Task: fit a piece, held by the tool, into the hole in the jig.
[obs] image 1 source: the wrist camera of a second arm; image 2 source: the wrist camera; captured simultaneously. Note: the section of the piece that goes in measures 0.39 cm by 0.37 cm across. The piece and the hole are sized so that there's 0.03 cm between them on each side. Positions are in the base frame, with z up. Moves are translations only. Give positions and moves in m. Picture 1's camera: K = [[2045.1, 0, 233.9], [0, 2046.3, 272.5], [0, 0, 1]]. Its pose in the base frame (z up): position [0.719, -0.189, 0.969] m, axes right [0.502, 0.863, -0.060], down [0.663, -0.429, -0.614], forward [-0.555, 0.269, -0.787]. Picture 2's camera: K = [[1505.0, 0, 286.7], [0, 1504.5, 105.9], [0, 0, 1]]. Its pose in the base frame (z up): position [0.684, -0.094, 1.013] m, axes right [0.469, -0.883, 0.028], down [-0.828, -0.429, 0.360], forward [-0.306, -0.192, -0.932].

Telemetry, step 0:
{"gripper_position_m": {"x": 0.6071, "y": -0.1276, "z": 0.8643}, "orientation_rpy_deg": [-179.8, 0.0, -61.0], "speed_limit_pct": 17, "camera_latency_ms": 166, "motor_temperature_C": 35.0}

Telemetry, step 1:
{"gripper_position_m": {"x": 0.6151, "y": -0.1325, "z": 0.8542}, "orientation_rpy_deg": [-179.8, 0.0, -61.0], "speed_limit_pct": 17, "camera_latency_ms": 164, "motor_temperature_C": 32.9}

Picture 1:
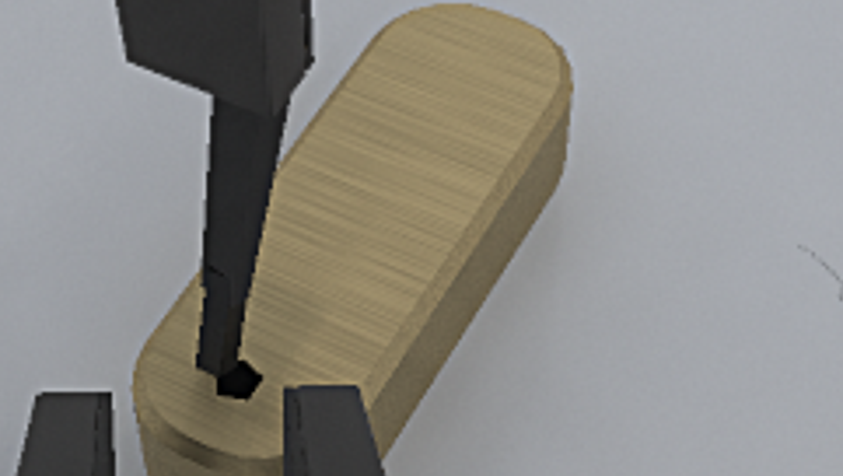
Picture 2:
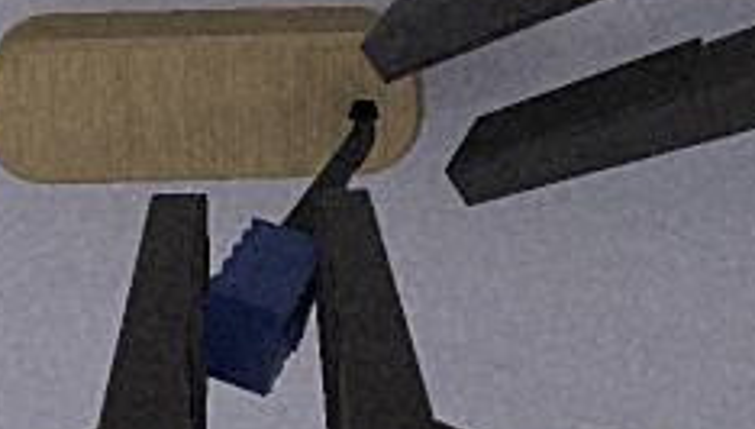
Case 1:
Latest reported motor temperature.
32.9 C
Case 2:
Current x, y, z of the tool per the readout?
{"x": 0.6151, "y": -0.1325, "z": 0.8542}
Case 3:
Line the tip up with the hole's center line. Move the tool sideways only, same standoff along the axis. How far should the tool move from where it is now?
{"x": 0.0020, "y": 0.0011, "z": 0.0000}
